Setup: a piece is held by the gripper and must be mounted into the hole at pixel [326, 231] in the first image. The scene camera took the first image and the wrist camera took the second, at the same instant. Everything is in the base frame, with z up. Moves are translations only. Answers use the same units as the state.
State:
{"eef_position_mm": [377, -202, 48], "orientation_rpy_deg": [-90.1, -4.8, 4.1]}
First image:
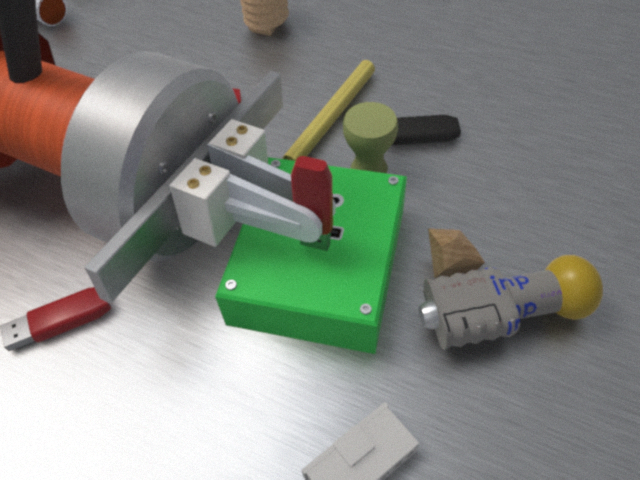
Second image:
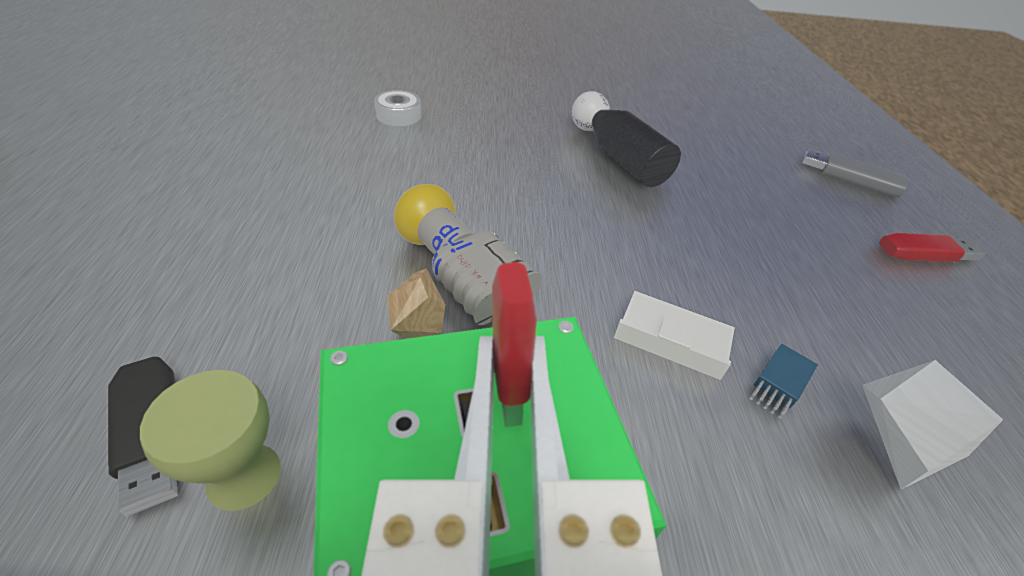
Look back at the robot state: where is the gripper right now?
[377, -202, 48]
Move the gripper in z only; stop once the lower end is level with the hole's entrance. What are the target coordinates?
[377, -202, 44]
